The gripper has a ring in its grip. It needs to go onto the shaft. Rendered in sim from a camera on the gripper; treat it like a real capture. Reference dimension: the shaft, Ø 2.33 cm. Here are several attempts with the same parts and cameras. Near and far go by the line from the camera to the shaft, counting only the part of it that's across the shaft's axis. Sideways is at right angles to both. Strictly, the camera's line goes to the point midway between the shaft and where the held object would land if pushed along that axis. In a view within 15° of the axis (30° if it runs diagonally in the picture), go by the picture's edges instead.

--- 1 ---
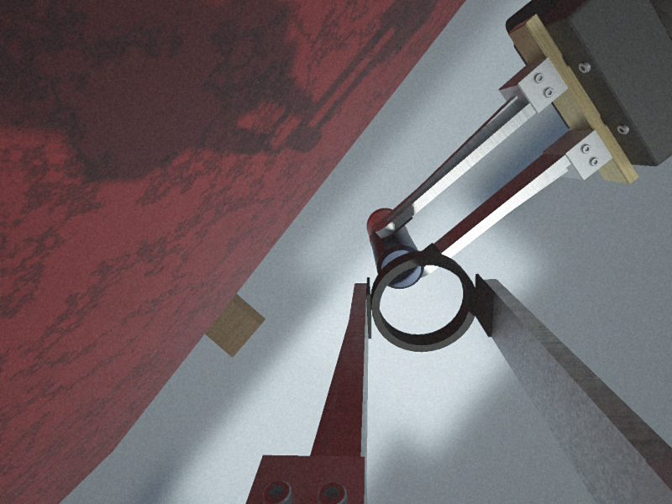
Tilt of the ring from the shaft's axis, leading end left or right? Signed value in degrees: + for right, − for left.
0
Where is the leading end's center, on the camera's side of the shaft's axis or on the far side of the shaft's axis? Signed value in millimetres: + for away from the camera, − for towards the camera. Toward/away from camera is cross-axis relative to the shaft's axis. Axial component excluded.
2.1
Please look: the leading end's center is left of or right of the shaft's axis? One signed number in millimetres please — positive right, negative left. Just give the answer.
3.1
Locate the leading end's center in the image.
[420, 297]
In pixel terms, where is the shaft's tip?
[401, 269]
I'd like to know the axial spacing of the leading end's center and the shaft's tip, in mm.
29.7 mm

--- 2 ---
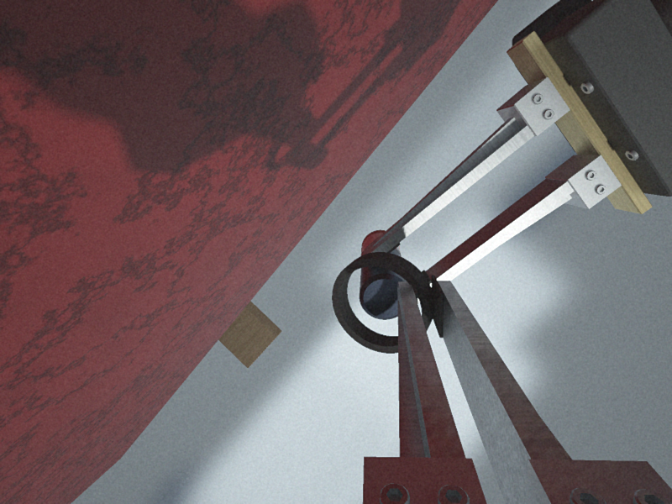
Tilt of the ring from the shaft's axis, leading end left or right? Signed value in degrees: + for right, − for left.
22
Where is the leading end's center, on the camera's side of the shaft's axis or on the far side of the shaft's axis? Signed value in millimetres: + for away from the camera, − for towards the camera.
-6.1
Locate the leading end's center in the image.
[385, 298]
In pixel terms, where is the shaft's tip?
[384, 298]
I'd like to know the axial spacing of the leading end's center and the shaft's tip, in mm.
13.4 mm

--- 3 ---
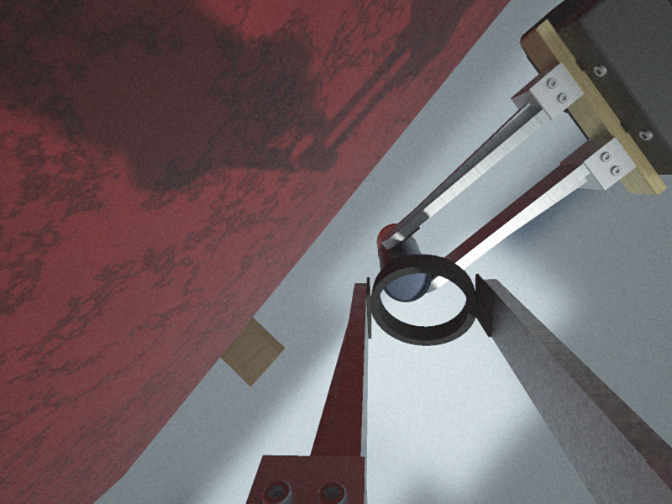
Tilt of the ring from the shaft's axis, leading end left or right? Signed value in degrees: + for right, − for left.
13
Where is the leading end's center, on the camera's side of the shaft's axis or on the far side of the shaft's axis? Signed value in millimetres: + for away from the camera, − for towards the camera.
1.7
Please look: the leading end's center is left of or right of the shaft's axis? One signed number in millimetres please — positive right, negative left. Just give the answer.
4.5
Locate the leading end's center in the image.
[422, 295]
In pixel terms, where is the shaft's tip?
[406, 280]
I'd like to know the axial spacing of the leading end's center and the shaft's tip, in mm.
18.3 mm

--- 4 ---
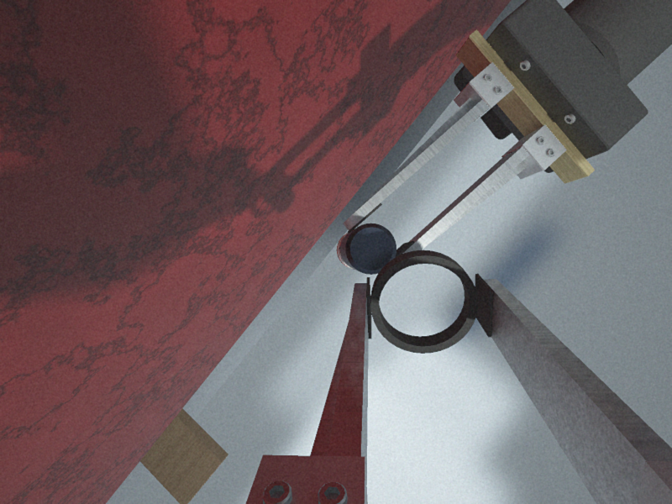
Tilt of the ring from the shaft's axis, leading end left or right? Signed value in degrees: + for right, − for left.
7
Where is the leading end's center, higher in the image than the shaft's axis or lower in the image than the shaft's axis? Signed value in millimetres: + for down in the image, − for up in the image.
20.4
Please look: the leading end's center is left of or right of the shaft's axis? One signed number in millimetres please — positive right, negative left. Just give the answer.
18.4
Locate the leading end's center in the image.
[421, 298]
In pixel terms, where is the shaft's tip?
[371, 248]
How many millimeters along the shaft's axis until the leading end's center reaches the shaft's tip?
Unclear from nearly end-on: about 6 to 24 mm. A side view would help.

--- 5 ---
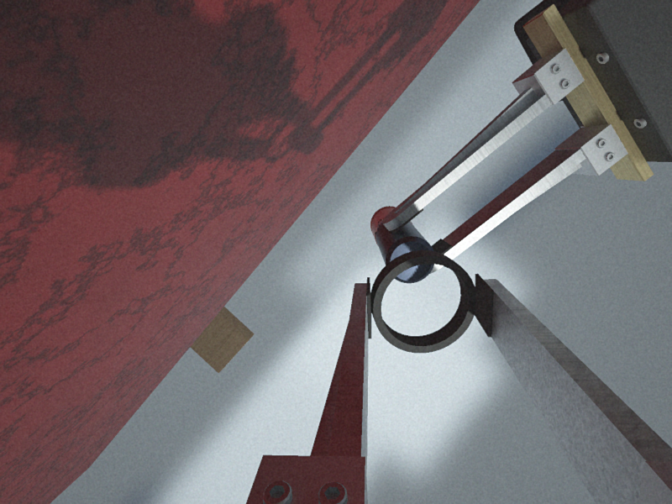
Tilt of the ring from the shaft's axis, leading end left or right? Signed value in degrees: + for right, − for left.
-4
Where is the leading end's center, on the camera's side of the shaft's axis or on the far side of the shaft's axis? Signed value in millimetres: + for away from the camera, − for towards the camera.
7.1
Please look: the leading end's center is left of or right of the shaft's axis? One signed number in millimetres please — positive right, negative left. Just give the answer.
-4.5
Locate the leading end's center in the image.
[419, 297]
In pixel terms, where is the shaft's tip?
[411, 261]
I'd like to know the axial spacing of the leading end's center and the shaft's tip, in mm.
22.7 mm

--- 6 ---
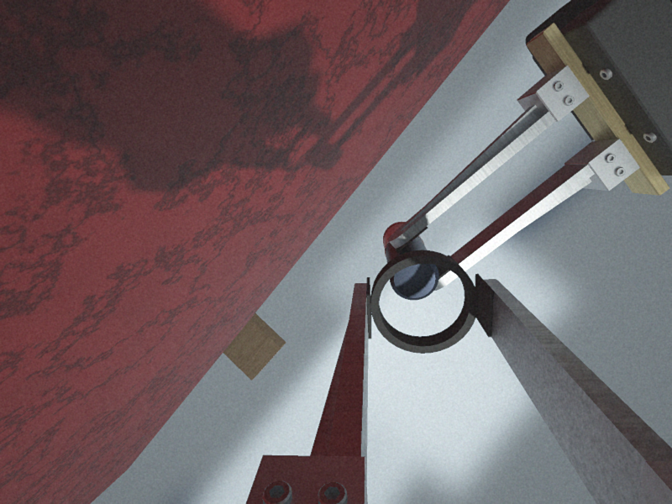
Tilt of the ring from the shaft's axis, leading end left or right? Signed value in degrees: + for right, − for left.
0
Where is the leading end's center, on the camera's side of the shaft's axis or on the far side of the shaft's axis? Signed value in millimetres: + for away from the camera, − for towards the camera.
0.0
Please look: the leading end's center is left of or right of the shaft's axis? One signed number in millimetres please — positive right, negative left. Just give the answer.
0.0
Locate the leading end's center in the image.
[421, 298]
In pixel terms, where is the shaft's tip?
[414, 279]
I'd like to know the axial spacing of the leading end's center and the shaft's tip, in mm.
23.5 mm

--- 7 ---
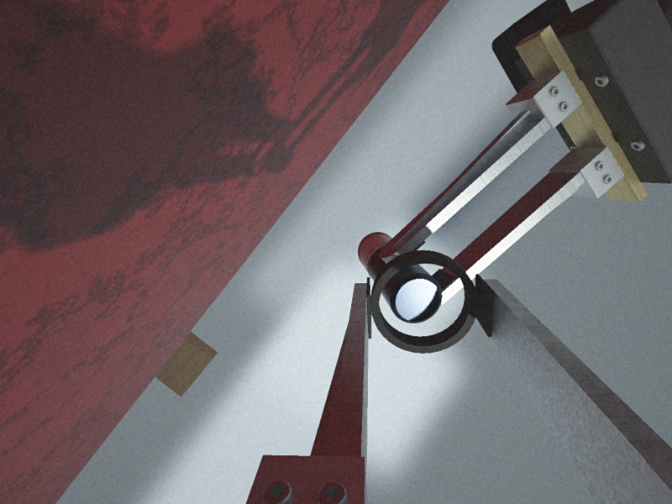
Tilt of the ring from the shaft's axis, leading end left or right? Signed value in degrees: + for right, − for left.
11
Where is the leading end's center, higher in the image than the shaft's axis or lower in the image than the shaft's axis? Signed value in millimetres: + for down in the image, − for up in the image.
-2.8
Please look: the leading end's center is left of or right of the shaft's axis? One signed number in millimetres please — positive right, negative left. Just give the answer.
-0.2
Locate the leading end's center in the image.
[421, 298]
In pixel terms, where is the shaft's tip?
[417, 300]
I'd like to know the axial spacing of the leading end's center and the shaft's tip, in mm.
4.1 mm

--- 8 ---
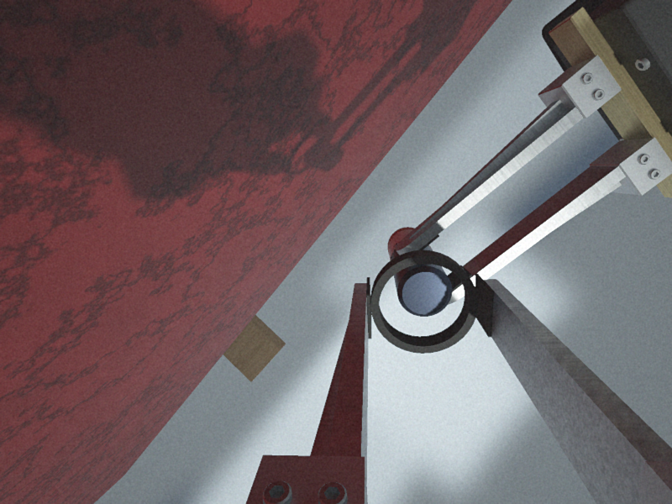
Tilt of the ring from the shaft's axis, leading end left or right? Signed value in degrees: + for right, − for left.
0
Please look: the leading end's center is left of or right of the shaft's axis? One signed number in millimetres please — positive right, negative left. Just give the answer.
-2.2
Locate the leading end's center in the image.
[420, 298]
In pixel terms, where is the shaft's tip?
[425, 293]
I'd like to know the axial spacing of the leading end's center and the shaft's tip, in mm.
5.1 mm
